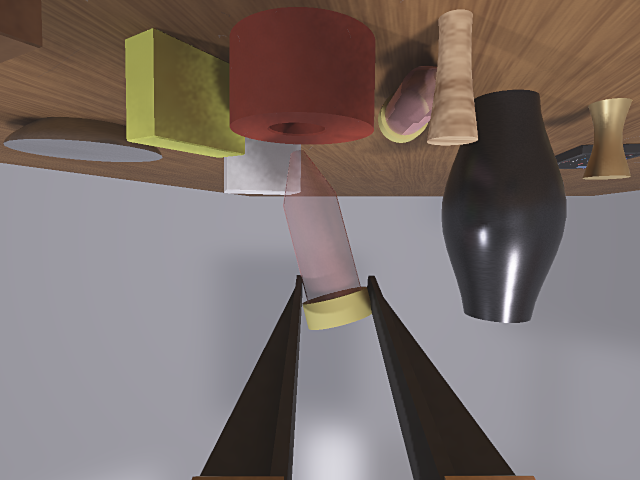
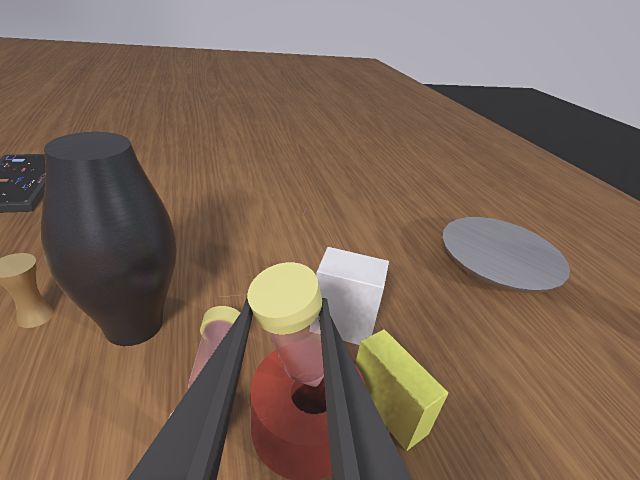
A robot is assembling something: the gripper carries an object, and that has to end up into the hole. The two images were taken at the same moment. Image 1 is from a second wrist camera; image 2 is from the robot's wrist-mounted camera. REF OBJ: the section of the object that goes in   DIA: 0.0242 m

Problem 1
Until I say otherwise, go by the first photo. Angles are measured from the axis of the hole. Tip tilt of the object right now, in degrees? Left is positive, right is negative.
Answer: +15°
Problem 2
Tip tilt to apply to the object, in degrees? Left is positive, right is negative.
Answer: -15°
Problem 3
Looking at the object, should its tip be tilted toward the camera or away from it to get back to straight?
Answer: toward
